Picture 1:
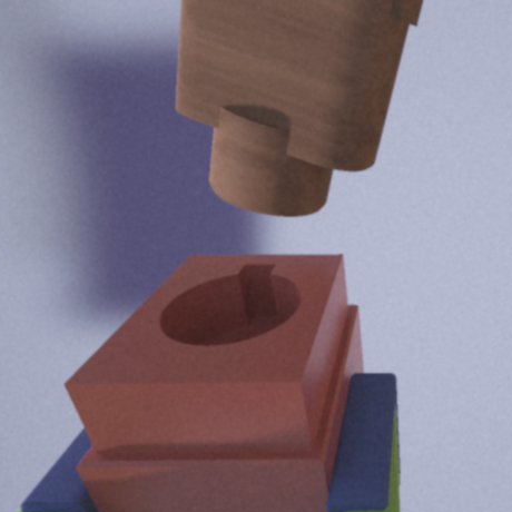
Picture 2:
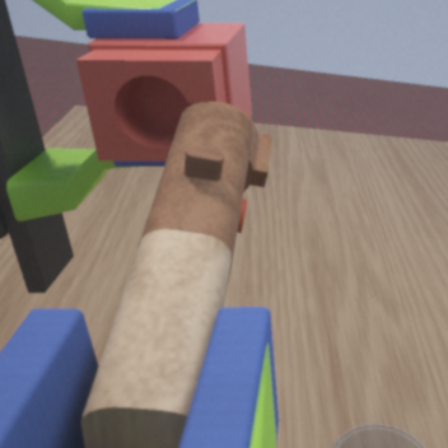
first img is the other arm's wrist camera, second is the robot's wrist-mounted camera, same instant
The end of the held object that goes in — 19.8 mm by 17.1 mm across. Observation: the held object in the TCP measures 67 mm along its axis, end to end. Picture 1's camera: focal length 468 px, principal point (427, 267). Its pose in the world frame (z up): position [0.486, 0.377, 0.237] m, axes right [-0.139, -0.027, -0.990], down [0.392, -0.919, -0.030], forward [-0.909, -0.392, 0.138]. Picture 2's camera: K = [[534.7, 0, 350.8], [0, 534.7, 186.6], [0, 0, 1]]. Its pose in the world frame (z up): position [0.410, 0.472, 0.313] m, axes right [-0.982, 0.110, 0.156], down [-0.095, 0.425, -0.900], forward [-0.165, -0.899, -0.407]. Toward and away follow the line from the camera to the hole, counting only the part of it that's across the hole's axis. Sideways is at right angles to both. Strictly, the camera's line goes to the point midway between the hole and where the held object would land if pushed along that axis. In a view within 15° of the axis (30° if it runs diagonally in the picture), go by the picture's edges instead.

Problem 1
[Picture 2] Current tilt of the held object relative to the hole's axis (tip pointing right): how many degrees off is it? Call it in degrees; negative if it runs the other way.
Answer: -1
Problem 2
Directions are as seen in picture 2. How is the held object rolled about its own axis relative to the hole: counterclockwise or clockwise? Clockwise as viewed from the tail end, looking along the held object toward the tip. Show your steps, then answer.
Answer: Across its tip, its midline runs from (174, 124) to (262, 141)
Matched to the hole, that would run from (175, 133) to (262, 132)
So it's rolled about 14° clockwise
Final answer: Clockwise
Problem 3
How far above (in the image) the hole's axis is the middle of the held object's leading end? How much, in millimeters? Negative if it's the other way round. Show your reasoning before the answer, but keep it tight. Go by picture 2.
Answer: Tip at (219, 133), hole at (152, 112)
Gap along the axis ≈ 9.4 mm
Pushed straight in, it lands at (227, 118)
Its miss has a component of 6.4 px toward the bottom of the picture
Scale that way ≈ 4.16 px/mm
Offset = 6.4 / 4.16 = 1.5 mm
Final answer: -1.5
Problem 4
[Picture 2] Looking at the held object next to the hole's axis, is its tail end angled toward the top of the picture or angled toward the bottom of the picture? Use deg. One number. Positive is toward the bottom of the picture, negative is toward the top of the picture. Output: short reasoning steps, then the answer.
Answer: Tip at (219, 133)
50 mm back along its center line: (170, 339)
If it were straight, that would be at (145, 267)
The difference has a component of 82.7 px toward the bottom of the picture
At about 5.74 px/mm, that's 82.7 / 5.74 = 14.4 mm
Its tail end leans asin(14.4 / 50) = 17° that way, so its tip points toward the top of the picture
Final answer: 17
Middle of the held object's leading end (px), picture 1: (270, 193)
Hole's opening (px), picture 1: (233, 304)
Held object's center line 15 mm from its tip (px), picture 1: (285, 93)
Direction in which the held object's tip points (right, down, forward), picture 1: [-0.29, 0.85, 0.43]
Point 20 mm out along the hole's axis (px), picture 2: (121, 145)
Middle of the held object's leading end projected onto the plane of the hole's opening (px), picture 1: (279, 248)
